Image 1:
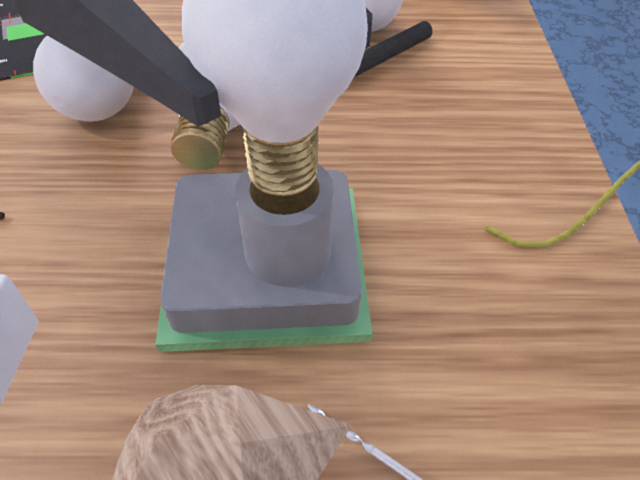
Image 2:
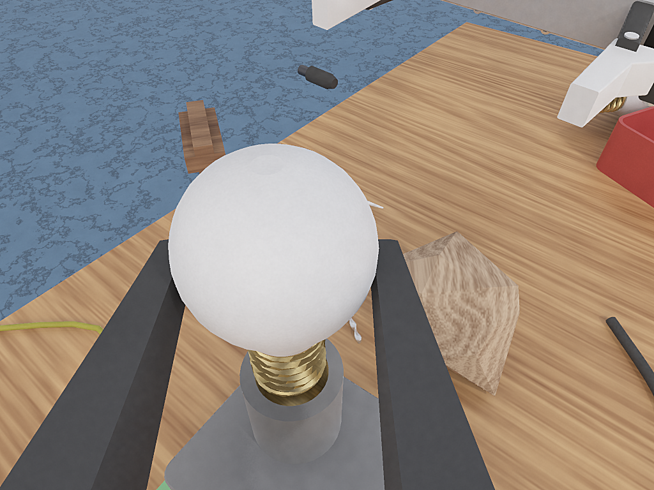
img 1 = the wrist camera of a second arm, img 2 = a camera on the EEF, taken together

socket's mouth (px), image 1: [284, 188]
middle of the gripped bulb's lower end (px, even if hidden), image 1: [283, 172]
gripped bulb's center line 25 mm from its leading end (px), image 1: [280, 118]
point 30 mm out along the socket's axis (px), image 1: [281, 126]
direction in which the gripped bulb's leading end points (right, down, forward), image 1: [-0.01, 0.62, 0.78]
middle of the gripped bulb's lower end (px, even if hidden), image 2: [288, 363]
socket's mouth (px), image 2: [291, 370]
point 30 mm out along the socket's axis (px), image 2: [286, 322]
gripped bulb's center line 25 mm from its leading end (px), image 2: [284, 321]
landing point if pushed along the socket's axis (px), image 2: [290, 373]
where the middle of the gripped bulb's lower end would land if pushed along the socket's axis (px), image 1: [284, 185]
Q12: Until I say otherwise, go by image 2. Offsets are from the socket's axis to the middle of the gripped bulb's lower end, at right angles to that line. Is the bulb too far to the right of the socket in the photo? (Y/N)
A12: N
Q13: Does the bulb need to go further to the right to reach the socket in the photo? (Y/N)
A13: Y
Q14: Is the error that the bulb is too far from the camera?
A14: No
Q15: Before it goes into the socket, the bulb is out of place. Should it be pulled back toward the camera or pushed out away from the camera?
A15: Pushed out
